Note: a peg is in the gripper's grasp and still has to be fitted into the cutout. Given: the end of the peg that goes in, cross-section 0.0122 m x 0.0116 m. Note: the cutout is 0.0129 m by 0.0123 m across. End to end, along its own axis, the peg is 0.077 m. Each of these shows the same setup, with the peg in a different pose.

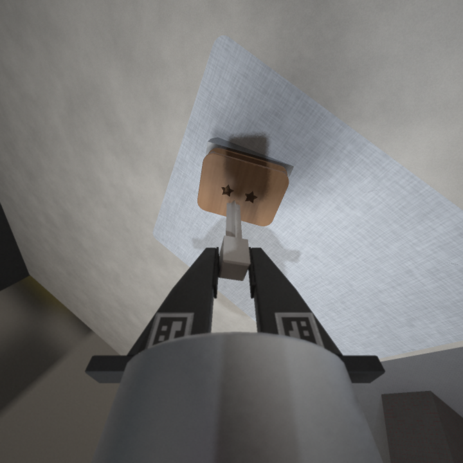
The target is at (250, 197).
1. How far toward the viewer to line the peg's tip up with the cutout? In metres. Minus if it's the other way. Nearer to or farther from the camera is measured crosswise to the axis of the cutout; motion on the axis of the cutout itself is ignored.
0.0035
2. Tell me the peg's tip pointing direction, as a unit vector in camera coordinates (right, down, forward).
[0.00, -0.62, 0.79]

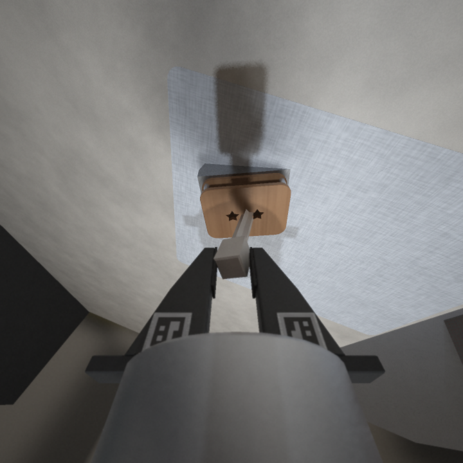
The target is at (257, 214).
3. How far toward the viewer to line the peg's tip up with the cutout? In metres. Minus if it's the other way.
-0.0036
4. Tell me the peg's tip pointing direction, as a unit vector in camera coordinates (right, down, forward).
[0.21, -0.48, 0.85]
